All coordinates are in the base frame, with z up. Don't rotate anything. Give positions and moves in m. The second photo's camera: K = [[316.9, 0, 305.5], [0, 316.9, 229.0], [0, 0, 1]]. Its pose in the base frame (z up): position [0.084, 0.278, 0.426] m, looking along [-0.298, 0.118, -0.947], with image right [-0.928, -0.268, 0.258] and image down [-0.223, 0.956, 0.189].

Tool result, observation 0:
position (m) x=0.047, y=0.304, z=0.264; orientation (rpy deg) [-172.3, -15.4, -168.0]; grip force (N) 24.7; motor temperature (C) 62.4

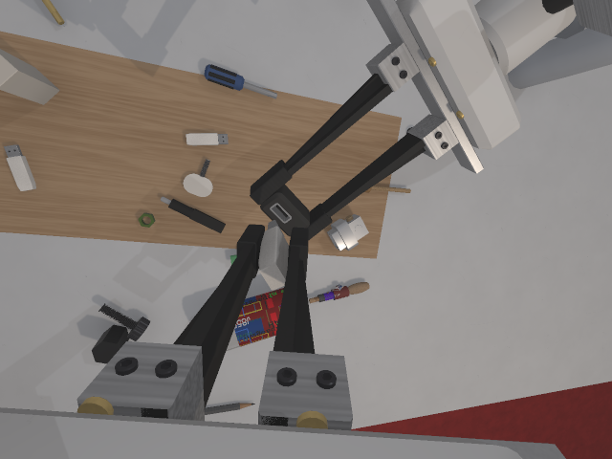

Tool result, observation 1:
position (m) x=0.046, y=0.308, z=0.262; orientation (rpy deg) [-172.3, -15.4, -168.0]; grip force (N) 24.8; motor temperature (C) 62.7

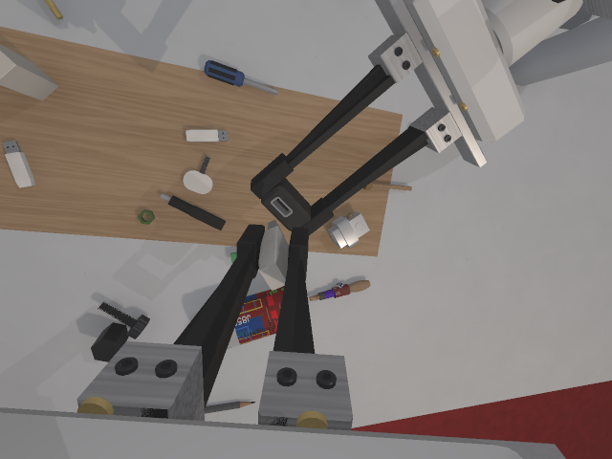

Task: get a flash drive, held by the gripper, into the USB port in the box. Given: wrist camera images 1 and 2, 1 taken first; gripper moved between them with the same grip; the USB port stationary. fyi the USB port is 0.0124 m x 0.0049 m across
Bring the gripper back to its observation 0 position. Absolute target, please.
x=0.047, y=0.304, z=0.264
